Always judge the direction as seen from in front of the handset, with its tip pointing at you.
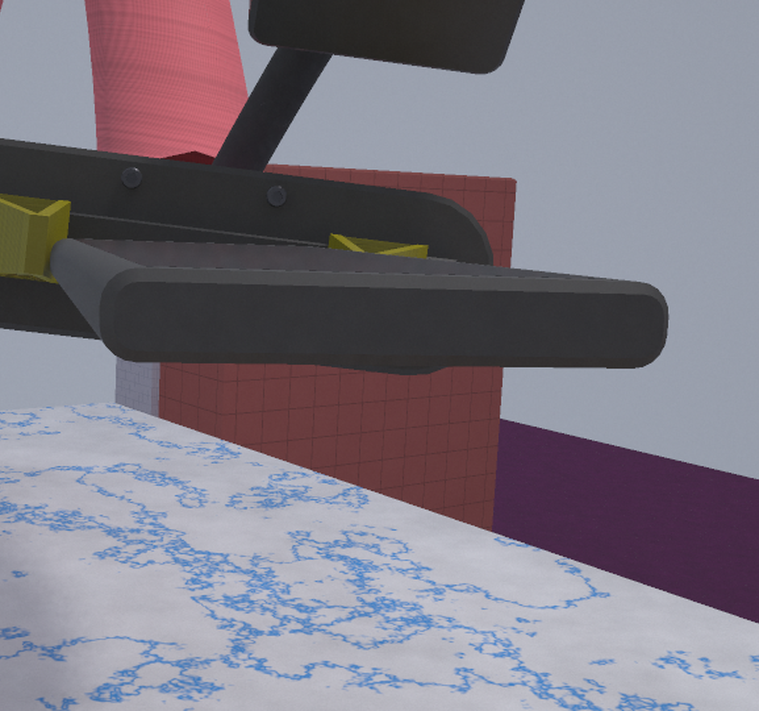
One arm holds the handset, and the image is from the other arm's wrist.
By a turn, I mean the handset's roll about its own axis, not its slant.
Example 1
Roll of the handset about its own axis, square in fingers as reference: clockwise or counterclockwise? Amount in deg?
5 degrees counterclockwise
